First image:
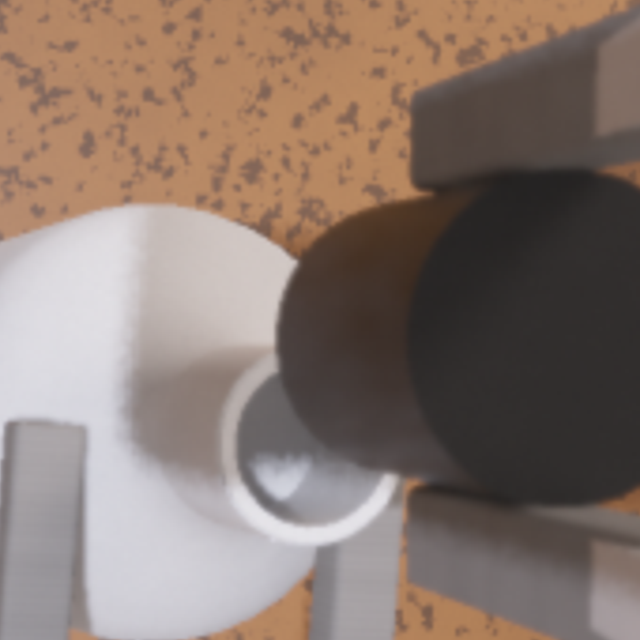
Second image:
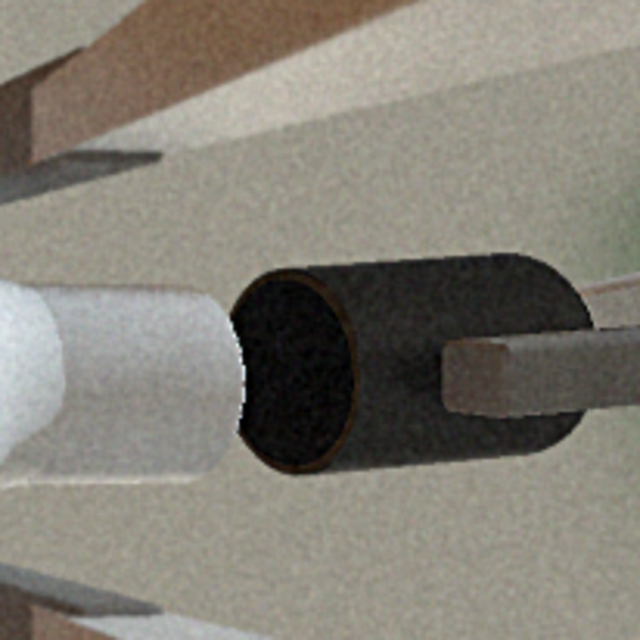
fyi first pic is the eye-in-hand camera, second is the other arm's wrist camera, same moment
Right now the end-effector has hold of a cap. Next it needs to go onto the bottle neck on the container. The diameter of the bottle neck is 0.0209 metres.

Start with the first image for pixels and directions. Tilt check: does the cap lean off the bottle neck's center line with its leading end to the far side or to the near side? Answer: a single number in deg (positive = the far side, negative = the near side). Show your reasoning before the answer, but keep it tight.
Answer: If it were straight, the cap would be seen about 27° from end-on
It's seen about 23° from end-on
Its rear end leans 27 - 23 = 4° to the near side, so its leading end points to the far side
Answer: 4

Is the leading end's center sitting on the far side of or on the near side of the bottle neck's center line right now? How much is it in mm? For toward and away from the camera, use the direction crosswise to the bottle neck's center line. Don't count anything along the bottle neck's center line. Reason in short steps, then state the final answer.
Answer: The first image: leading end at (404, 338), bottle neck at (313, 444)
The second image: leading end at (284, 372), bottle neck at (181, 383)
Let g be the gap along the axis, d the offset away from the first image's camera, and s the offset downward in the first image
s ≈ -10.6 mm
In the first image it looks 6.7 mm out along the axis: 0.41 g + 0.91 d + 0.07 s = 6.7
In the second image it looks 11.0 mm out along the axis: 0.83 g - 0.01 d + 0.56 s = 11.0
Solving: g = 20.4 mm, d = -1.0 mm
Answer: near side, 1.0 mm
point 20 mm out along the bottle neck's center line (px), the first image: (404, 456)
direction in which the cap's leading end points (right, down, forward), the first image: [-0.16, -0.03, 0.99]
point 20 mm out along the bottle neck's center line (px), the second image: (348, 383)
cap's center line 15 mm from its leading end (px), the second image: (399, 363)
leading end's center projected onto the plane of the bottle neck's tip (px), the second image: (123, 372)
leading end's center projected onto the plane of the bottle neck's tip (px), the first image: (309, 340)
